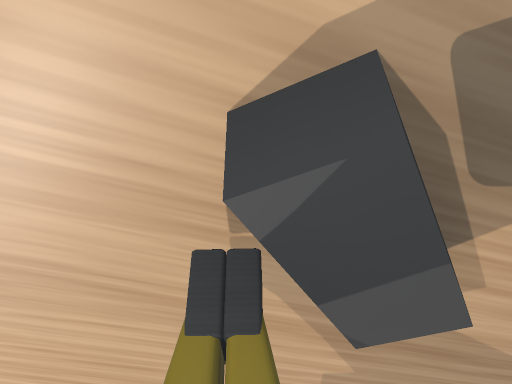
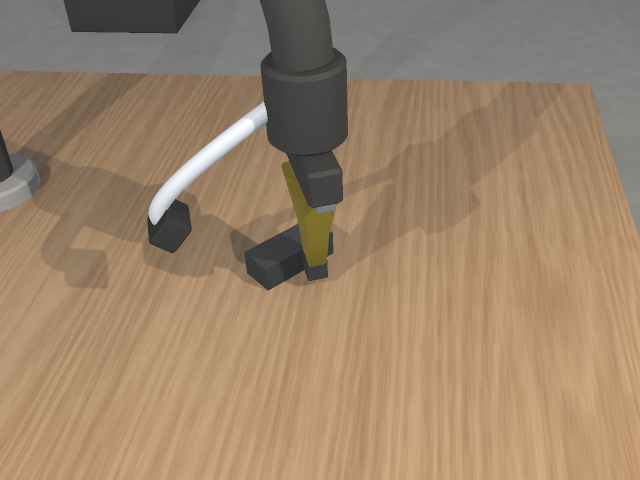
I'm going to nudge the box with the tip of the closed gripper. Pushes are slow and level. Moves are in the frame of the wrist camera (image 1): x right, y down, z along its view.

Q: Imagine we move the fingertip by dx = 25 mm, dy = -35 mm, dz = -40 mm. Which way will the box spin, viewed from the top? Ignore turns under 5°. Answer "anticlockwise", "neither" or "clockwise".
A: clockwise
